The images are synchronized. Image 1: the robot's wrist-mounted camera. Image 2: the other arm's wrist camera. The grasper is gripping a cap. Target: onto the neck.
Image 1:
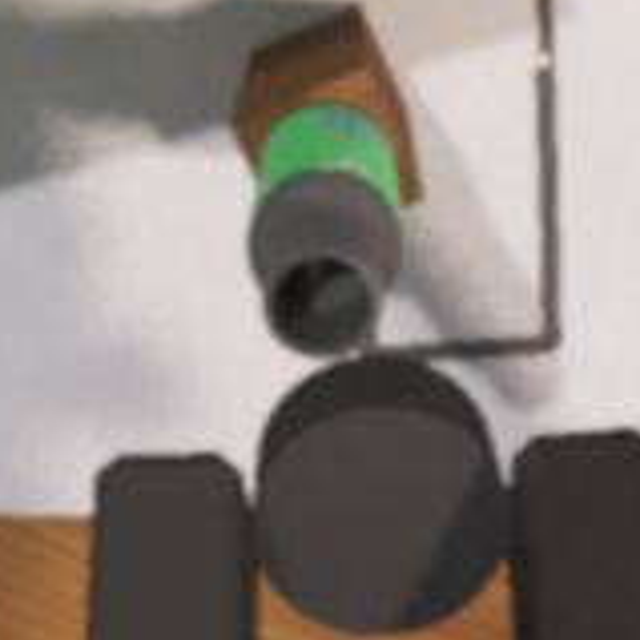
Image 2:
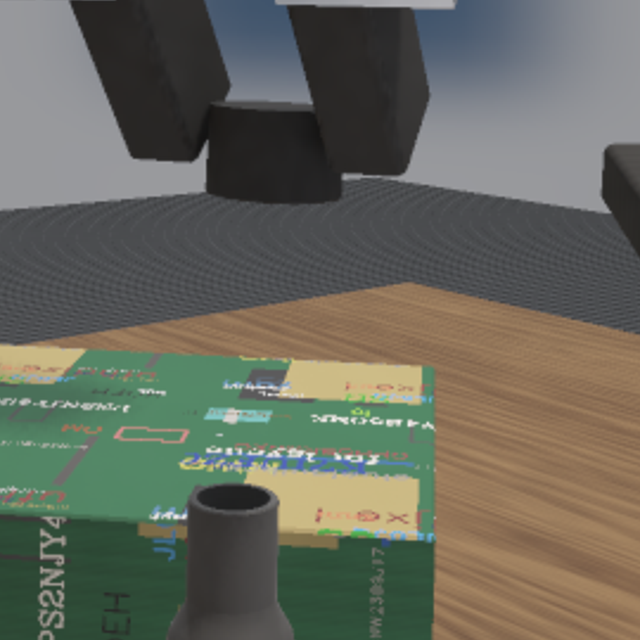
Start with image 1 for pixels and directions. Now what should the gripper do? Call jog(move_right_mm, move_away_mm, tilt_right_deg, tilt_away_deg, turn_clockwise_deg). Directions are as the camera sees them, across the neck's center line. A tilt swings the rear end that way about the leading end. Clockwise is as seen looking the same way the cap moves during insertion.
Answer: jog(-4.5, 0.7, -1, 1, 0)
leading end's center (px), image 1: (374,462)
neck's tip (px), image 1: (322,304)
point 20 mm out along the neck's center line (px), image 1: (319,374)
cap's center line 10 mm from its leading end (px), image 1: (380,515)
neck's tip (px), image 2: (233,497)
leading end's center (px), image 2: (273,194)
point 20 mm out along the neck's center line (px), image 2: (236,350)
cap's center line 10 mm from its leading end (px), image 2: (277,119)
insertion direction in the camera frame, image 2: [-0.02, 1.00, 0.05]
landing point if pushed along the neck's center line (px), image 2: (266,501)
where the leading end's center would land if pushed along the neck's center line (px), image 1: (367,296)
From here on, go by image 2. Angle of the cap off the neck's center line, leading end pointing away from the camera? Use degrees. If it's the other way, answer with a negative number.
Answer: 0
